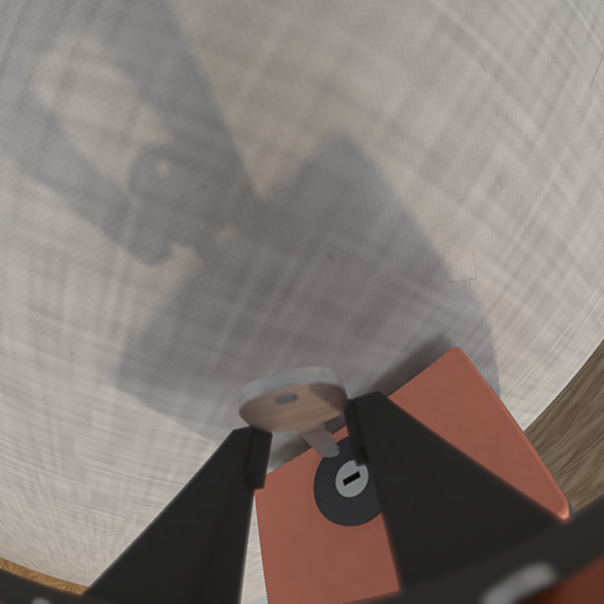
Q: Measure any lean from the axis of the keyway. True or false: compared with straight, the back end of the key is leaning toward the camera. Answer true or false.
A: true
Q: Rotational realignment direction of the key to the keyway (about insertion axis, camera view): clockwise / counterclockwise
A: counterclockwise
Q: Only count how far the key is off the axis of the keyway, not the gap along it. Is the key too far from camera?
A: Yes
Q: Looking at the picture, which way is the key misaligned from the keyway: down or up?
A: Up
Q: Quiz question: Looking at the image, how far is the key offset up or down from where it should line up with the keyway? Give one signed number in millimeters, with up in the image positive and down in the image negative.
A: +5.0 mm
